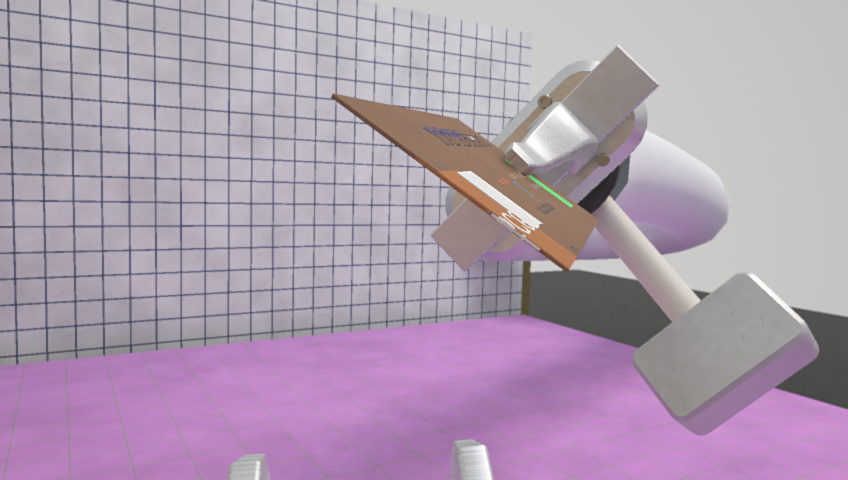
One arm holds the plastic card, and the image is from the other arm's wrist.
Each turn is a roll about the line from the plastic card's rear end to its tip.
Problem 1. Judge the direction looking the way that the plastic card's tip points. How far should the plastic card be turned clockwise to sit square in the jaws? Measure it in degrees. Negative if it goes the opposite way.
-9.8

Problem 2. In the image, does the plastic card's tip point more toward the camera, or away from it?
toward
